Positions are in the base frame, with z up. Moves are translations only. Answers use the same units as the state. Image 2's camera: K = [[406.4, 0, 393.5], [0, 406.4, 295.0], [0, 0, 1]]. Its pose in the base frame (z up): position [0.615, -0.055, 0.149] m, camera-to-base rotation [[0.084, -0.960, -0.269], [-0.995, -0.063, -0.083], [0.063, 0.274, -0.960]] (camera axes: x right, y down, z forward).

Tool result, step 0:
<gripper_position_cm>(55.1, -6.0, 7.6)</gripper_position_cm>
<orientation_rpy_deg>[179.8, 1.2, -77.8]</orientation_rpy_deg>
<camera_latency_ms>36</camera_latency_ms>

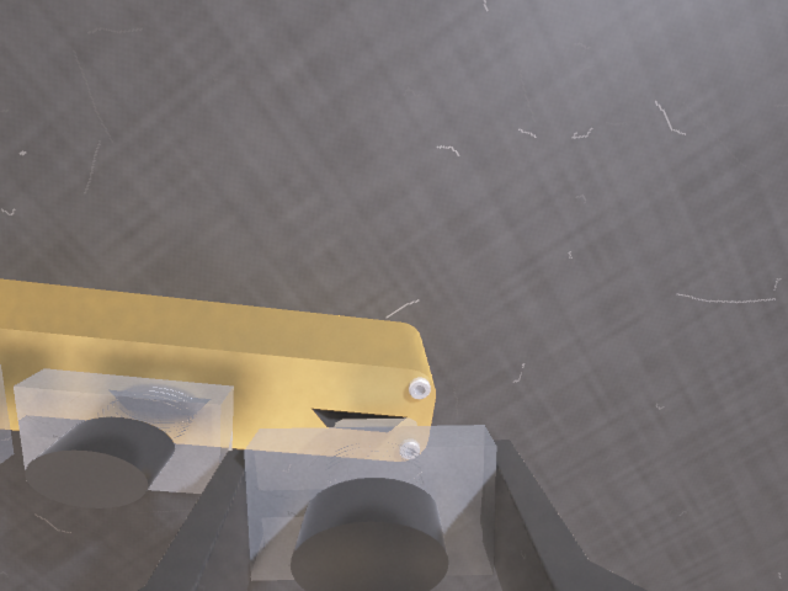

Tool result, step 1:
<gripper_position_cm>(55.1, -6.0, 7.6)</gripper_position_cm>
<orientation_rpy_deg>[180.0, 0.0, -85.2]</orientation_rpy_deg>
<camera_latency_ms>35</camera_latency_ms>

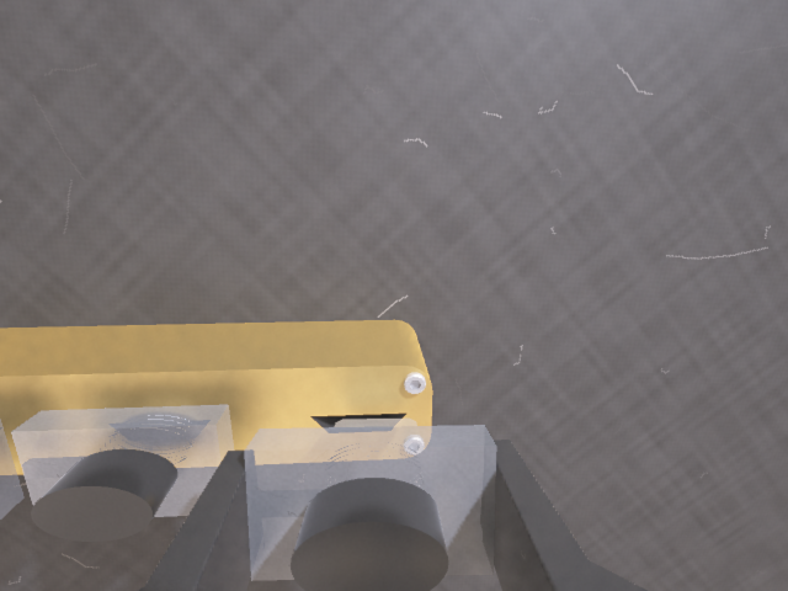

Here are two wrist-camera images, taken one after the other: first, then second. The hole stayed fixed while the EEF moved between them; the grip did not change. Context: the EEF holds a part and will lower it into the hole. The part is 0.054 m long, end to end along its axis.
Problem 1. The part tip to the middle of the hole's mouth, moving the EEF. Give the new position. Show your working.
Now at (55.1, -6.0, 7.6)
Move by (-0.3, 0.5, -0.4)
x: 55.1 - 0.3 = 54.8
y: -6.0 + 0.5 = -5.5
z: 7.6 - 0.4 = 7.2
Answer: (54.8, -5.5, 7.2)
